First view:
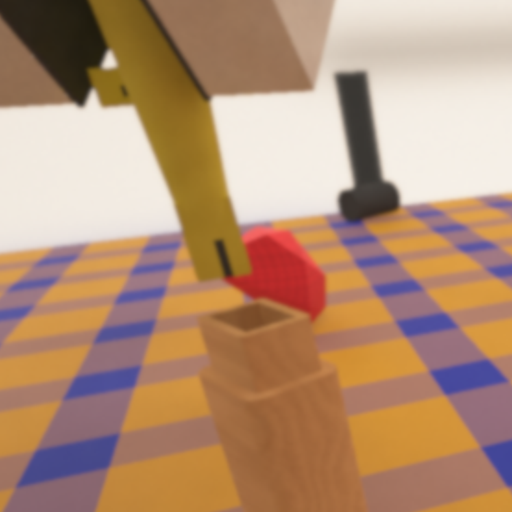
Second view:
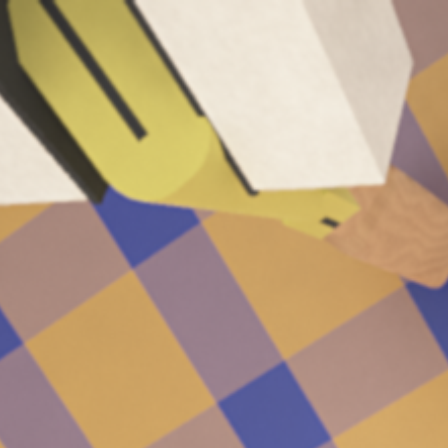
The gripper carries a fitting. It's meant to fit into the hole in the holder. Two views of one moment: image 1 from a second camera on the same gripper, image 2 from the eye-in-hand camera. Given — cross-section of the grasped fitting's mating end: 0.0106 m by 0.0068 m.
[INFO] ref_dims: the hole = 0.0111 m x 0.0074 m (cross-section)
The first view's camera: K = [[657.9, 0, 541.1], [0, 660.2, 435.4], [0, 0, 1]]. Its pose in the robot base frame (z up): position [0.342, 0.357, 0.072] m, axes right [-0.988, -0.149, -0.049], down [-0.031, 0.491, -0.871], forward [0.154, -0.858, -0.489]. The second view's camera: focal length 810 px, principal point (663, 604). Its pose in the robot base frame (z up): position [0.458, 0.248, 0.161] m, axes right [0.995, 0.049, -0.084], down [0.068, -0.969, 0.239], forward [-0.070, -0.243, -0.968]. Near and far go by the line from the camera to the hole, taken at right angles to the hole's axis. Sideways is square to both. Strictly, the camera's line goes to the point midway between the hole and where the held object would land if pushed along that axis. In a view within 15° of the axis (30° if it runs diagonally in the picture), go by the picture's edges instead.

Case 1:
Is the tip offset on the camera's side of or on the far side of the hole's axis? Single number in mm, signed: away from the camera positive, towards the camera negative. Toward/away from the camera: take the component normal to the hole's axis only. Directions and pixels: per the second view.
-6.3
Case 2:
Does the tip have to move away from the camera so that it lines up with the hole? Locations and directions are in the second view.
yes
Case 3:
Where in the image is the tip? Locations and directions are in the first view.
(223, 270)
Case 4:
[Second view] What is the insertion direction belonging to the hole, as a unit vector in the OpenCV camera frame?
[0.08, -0.24, 0.97]
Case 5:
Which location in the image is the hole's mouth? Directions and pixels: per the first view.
(252, 316)
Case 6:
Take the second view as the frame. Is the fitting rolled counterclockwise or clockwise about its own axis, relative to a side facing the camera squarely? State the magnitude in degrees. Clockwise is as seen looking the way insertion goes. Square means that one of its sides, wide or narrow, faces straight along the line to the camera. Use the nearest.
clockwise, 31 degrees
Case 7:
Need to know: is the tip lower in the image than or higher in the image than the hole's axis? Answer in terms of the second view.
lower
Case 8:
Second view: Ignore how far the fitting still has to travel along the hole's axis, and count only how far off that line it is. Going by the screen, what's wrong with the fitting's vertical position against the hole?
It's low
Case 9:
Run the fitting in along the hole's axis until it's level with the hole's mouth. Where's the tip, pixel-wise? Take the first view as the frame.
(233, 307)
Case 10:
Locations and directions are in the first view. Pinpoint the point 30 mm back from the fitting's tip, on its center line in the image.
(147, 19)
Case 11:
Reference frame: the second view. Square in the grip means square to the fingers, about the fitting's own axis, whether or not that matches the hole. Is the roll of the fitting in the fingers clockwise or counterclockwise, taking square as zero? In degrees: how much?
counterclockwise, 31 degrees
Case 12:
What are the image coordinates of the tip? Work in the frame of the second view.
(318, 188)
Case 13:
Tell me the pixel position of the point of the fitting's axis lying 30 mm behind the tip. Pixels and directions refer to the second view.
(171, 112)
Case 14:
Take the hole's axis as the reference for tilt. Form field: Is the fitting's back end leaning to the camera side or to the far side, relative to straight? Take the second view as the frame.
The back end leans 2° to the camera side.
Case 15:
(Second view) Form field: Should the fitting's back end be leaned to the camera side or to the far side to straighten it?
The back end should be leaned 2° to the far side.
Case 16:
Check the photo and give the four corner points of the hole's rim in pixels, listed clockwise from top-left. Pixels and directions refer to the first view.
(208, 316), (258, 302), (297, 316), (245, 332)
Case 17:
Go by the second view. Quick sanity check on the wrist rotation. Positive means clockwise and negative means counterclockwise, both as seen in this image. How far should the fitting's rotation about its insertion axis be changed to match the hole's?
-21°
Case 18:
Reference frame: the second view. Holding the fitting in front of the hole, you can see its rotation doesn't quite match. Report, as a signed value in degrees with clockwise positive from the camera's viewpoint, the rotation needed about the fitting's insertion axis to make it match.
-21 degrees
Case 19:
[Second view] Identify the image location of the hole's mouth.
(299, 166)
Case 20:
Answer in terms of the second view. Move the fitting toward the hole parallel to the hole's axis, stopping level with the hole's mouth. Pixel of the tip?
(337, 198)
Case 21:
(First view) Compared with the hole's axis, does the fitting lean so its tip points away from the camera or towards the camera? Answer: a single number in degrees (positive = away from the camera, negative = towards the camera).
-2
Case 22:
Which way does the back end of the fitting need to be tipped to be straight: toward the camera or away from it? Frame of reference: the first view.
The back end needs to be tipped toward the camera.
